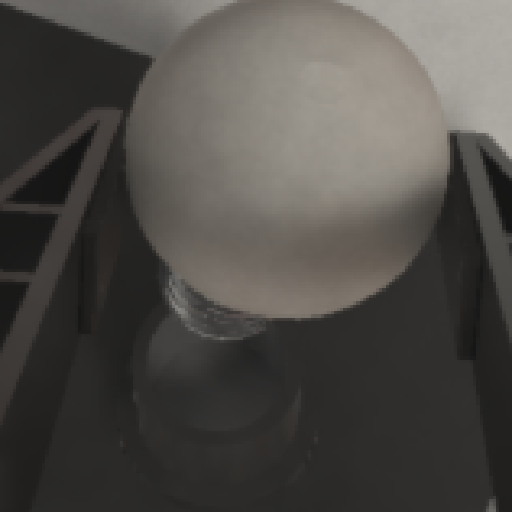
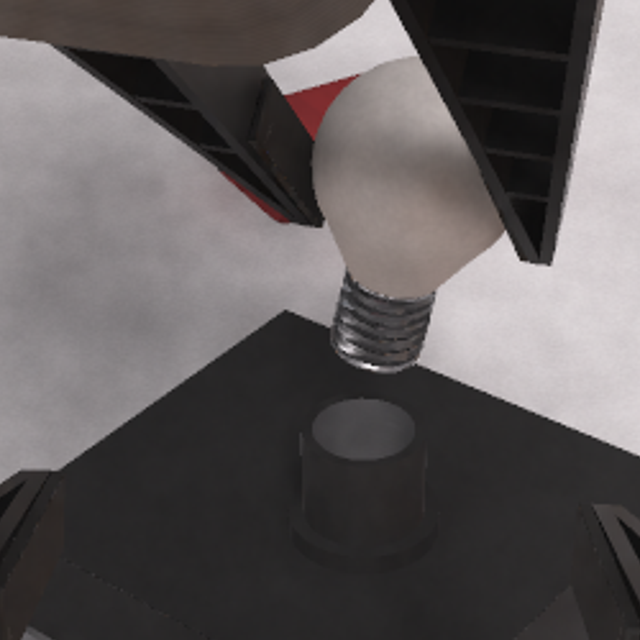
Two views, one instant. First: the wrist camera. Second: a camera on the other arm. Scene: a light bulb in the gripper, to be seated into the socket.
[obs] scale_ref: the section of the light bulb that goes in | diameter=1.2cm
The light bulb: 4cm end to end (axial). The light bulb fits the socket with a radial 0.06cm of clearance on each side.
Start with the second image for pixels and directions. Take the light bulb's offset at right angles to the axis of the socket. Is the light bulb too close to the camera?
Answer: No.
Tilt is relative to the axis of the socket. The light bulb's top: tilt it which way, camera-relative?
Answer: Away from the camera.
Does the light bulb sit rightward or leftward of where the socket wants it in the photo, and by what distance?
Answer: Rightward, 1 mm
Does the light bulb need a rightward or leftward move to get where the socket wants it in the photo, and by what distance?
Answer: Leftward, 1 mm
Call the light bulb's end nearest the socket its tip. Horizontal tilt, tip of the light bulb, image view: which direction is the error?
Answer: Left
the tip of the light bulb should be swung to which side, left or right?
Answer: right
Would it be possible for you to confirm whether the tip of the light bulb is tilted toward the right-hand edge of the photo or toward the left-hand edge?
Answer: It is tilted toward the left-hand edge.
